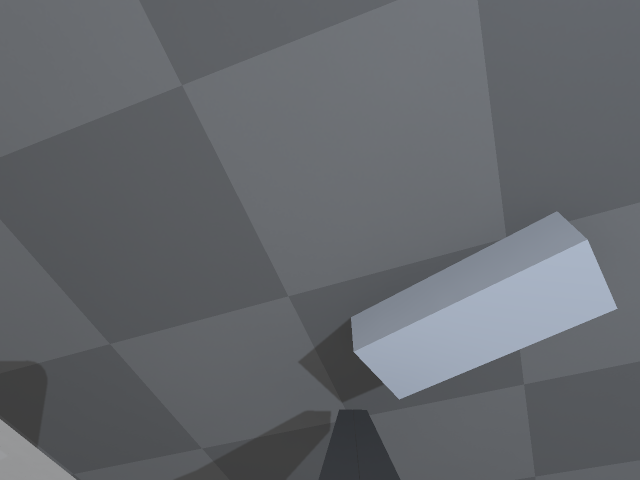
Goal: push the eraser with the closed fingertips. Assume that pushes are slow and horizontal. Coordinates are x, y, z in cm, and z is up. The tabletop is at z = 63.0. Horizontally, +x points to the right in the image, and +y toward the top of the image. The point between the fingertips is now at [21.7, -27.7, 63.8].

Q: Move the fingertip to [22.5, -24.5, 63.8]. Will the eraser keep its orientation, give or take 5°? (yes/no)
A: no

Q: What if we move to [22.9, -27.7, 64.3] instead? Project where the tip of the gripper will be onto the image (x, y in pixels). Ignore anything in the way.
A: [393, 431]
